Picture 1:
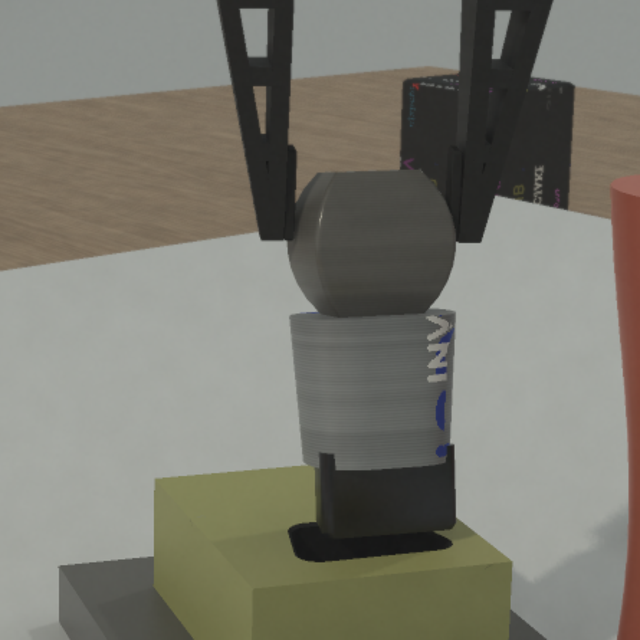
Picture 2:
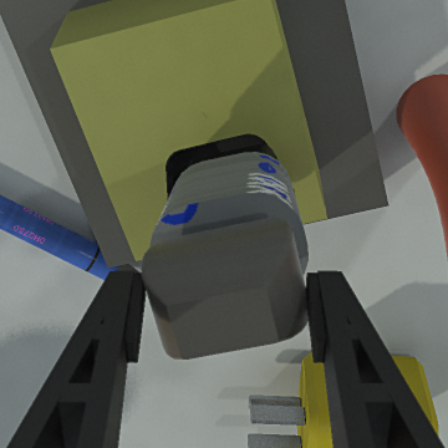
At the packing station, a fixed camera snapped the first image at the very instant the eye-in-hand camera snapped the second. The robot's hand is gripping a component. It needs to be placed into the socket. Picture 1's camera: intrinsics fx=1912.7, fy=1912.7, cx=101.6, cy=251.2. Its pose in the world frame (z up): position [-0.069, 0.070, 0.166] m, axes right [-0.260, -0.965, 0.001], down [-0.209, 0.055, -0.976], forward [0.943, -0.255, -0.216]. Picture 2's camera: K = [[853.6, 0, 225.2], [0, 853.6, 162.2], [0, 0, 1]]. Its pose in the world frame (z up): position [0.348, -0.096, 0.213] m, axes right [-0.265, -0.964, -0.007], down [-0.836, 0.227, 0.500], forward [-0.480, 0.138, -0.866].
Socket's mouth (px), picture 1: [361, 537]
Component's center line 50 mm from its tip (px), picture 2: [227, 275]
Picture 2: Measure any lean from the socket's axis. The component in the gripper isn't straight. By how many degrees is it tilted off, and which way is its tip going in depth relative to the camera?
10°, tip away from the camera
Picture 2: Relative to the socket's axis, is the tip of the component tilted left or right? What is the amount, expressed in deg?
Right, 2°
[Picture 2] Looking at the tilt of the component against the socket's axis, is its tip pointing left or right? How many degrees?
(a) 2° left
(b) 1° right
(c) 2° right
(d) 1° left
c
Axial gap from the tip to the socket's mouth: 1.7 mm
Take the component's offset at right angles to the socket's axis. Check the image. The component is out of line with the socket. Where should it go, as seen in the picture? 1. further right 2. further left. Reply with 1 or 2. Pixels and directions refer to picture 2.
2
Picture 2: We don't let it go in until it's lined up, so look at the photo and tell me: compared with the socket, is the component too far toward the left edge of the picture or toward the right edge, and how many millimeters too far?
Toward the right edge, 3.0 mm
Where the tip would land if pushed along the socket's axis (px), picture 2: [235, 174]
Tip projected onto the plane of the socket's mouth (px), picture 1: [377, 536]
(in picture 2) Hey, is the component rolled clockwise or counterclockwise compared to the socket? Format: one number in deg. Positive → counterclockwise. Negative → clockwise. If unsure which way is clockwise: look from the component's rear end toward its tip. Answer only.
-2
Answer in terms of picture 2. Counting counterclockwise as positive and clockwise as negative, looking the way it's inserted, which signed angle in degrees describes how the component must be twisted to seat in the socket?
2°
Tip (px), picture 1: [377, 527]
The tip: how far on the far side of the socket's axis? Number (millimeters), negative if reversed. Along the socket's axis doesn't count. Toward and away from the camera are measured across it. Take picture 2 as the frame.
-0.6
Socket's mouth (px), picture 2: [222, 176]
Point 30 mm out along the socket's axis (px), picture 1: [366, 383]
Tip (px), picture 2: [235, 178]
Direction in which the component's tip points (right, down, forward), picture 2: [0.04, -0.34, 0.94]
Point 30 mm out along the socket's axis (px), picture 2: [221, 250]
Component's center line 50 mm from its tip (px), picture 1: [370, 262]
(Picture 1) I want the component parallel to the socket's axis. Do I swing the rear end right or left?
Right
